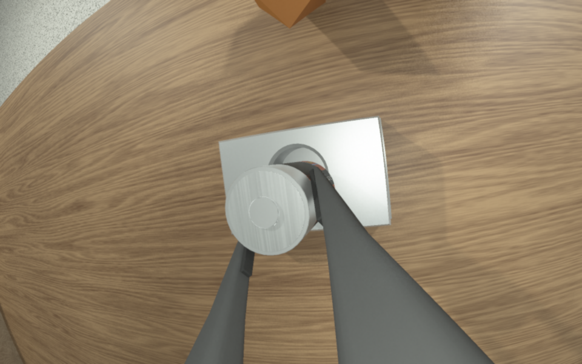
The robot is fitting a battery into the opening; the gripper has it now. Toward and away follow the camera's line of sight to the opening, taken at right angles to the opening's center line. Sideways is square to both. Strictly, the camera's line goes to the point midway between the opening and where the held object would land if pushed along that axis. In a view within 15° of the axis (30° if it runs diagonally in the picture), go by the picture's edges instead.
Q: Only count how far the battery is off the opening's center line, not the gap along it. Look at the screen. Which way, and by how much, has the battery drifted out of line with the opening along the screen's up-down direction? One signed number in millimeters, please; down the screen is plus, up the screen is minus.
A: +9.6 mm
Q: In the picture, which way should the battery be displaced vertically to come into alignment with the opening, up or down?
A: Up
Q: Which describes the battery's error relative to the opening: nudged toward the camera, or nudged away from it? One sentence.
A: It's nudged toward the camera.
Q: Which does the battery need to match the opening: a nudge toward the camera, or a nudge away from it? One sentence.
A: It needs a nudge away from the camera.
